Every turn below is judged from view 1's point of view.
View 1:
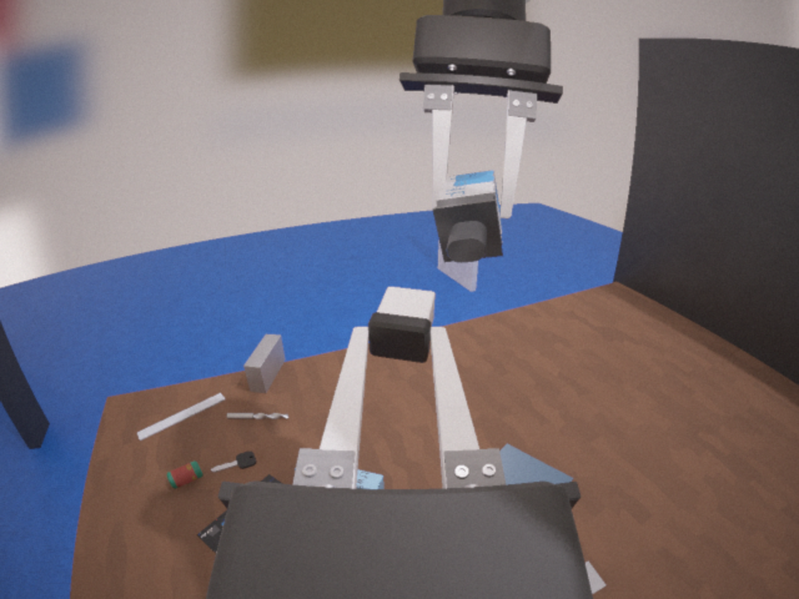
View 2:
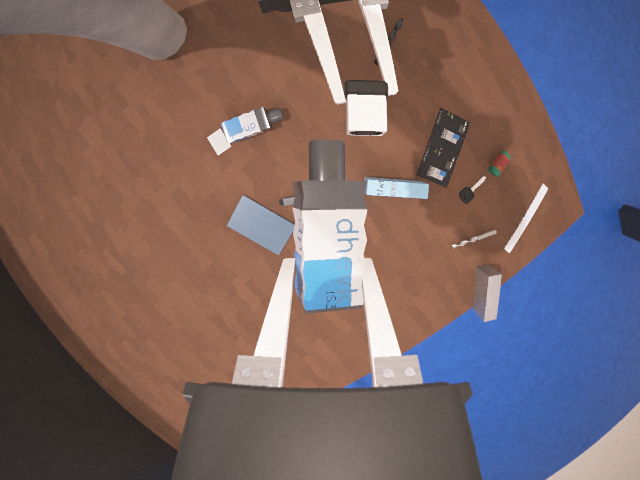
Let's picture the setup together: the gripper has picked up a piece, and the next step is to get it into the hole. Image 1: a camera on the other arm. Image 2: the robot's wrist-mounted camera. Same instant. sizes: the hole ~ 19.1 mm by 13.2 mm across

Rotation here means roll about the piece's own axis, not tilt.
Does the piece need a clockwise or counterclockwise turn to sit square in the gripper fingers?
clockwise
